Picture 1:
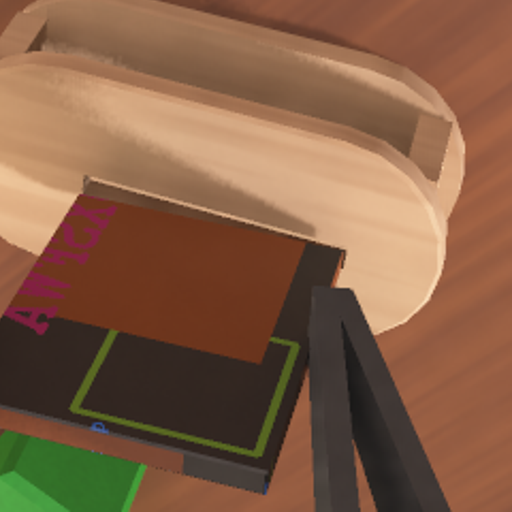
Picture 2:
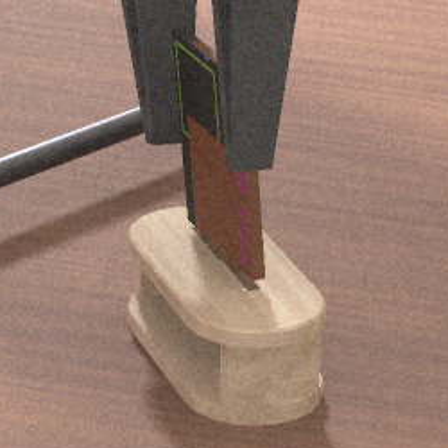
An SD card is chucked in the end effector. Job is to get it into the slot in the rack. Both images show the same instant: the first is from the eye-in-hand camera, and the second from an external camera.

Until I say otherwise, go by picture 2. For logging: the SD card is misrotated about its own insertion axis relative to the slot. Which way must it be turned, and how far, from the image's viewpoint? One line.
clockwise 4 degrees
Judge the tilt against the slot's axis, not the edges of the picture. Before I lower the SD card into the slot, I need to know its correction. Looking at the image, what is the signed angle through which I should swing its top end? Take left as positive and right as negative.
-5°
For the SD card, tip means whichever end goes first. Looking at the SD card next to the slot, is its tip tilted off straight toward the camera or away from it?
Its tip is tilted off away from the camera.
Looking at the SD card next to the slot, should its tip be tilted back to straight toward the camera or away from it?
Its tip should be tilted back toward the camera.
